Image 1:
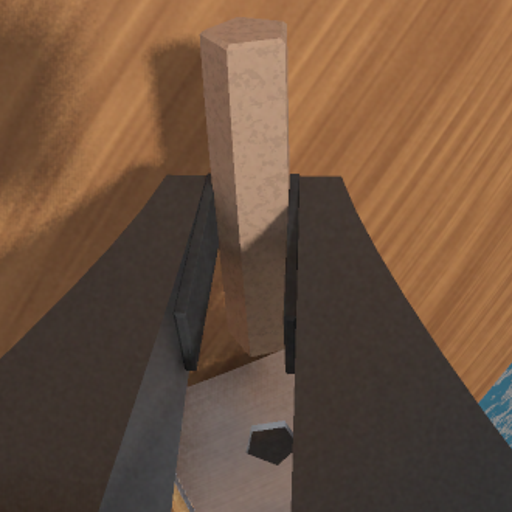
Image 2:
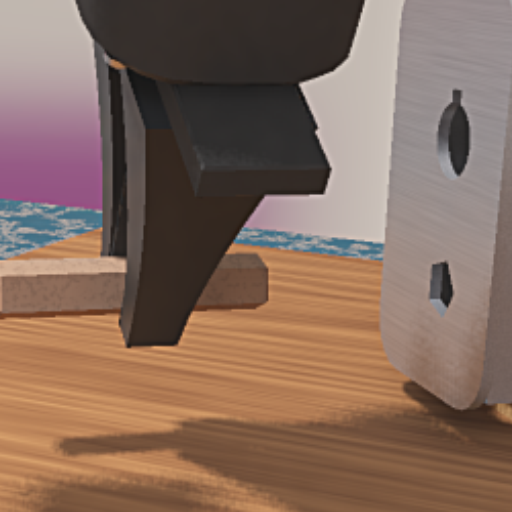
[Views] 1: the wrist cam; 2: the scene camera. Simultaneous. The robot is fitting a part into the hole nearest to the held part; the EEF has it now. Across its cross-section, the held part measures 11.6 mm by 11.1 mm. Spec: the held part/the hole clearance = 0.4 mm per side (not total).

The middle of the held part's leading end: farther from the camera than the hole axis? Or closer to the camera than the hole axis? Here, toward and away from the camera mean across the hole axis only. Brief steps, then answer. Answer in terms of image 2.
Image 2: tip at (261, 281), hole at (440, 287)
Image 1: tip at (263, 334), hole at (272, 441)
Let g be the gap along the axis, d the offset away from image 2's camera, and s the offset downward in image 2
s ≈ -2.6 mm
In image 2 it looks 36.6 mm out along the axis: 0.9 g + 0.43 d = 36.6
In image 1 it looks 0.0 mm across the axis (right is positive): 0.79 d - 0.61 s = 0.0
Solving: g = 41.6 mm, d = -2.0 mm
=> Closer
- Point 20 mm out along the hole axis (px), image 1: (268, 391)
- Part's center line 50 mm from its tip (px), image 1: (248, 68)
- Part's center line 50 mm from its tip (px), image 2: (22, 290)
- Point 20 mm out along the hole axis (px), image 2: (354, 290)
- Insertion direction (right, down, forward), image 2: [0.96, -0.07, 0.29]
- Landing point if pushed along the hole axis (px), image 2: (444, 275)
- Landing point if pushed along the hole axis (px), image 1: (273, 453)
